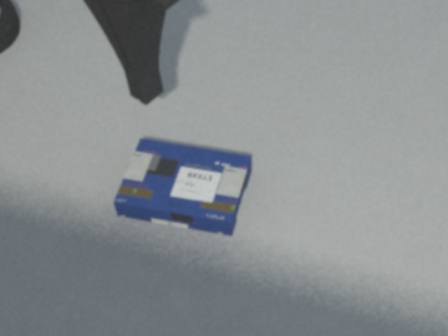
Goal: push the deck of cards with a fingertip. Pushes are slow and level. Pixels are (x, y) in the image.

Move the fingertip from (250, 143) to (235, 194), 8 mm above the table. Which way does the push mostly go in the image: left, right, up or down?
down

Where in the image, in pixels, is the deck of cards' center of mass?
(185, 185)

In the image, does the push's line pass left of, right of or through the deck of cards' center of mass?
Right of it

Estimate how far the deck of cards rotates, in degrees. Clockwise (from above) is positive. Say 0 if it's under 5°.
33
